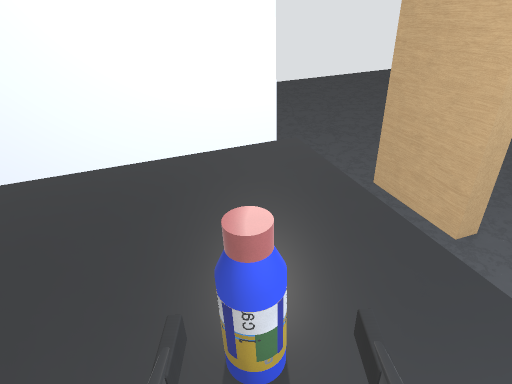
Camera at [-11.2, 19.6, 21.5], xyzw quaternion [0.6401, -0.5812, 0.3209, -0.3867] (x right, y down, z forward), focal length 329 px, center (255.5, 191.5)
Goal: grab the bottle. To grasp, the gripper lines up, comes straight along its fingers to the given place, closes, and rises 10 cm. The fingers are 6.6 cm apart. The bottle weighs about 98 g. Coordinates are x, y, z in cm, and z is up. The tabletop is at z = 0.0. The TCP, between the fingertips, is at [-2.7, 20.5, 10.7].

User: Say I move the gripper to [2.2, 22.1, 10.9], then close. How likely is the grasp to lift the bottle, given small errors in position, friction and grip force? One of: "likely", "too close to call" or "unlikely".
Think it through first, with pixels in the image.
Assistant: Open fingertips: [183, 242] and [310, 237]
Their height above the table: 10.9 cm
Way in: clear.
The fingers overlap it by 0.5 cm from their tips.
They meet a corner or a slope.
That's too steep for friction to hold.
Answer: unlikely

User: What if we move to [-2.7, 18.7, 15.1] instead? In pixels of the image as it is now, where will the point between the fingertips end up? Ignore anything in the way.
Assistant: [326, 234]

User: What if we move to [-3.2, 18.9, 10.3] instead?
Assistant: [311, 347]

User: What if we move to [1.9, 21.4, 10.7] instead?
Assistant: [259, 247]

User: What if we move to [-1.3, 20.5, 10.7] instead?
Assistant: [272, 296]
